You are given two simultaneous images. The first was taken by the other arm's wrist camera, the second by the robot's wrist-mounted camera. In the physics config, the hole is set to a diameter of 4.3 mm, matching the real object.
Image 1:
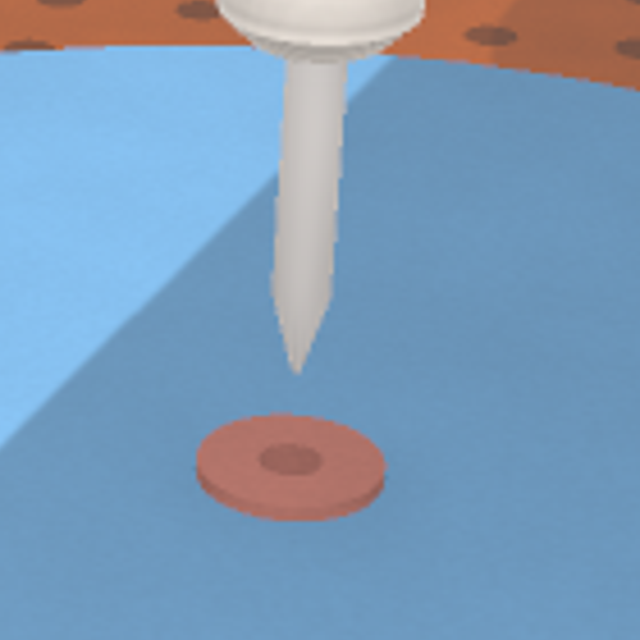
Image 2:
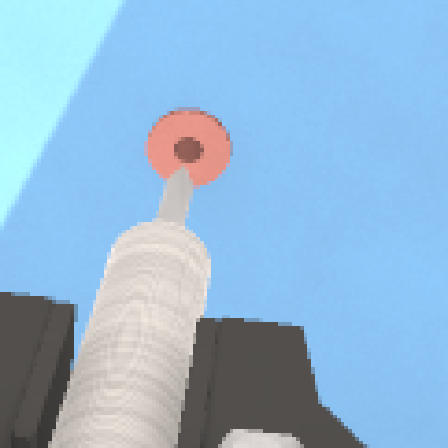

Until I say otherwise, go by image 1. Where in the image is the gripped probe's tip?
(296, 371)

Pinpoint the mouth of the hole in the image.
(290, 459)

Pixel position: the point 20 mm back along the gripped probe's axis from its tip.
(314, 92)

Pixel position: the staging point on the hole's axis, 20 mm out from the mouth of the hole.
(308, 189)

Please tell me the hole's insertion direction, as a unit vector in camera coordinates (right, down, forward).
[0.02, 0.87, 0.50]

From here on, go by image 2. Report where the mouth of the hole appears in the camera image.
(188, 150)

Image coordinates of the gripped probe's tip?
(183, 167)

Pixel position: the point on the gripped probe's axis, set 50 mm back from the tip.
(129, 391)

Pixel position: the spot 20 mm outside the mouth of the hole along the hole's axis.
(171, 218)

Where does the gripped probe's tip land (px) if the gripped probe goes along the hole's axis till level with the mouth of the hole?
(188, 146)

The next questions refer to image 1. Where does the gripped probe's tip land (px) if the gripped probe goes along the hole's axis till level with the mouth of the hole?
(290, 455)

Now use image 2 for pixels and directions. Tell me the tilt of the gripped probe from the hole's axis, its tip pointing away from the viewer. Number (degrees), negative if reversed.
0
